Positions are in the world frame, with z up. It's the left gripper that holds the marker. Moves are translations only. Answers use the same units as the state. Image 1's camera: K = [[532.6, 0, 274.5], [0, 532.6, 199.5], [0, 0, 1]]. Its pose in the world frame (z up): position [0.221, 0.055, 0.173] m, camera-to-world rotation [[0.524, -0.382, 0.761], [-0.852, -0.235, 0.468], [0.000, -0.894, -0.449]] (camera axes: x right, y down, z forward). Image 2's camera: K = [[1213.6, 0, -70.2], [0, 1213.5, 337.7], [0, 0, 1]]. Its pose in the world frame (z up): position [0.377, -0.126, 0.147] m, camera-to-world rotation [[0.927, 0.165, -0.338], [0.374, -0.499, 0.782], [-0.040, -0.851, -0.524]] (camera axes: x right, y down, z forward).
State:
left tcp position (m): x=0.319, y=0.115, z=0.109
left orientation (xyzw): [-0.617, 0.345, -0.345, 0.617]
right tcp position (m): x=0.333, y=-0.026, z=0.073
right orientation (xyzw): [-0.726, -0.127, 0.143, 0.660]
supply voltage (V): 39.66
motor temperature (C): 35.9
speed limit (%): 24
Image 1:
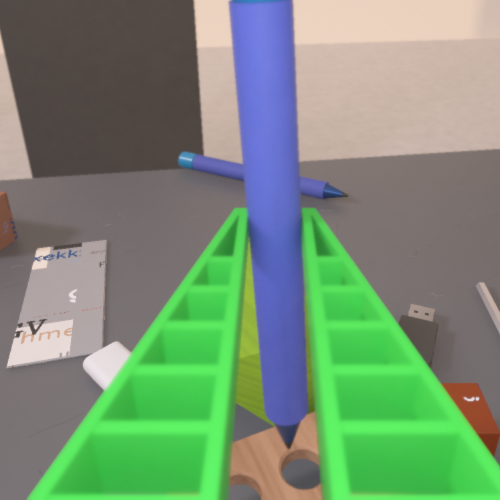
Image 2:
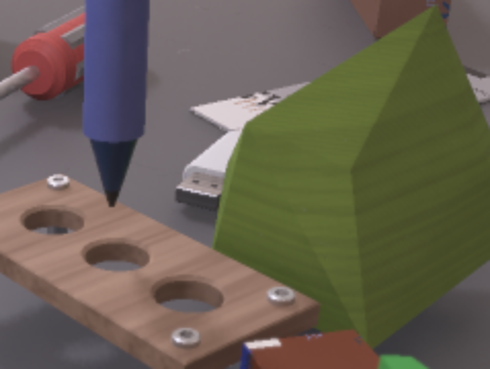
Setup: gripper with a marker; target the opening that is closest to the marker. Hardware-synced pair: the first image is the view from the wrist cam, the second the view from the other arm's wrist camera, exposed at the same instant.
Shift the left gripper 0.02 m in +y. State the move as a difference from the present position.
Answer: x=0.000, y=0.020, z=0.000
